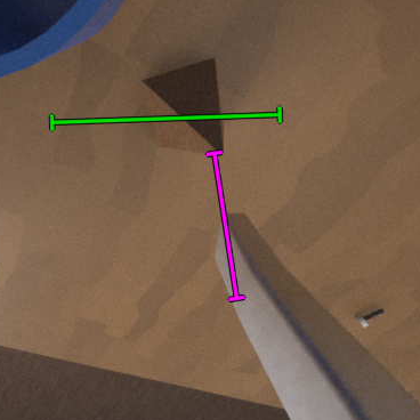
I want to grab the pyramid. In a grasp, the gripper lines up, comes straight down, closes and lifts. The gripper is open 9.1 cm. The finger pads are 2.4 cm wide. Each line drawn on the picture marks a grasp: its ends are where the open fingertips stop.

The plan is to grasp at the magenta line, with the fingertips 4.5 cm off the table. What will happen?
A finger hits the pyramid on the way in.
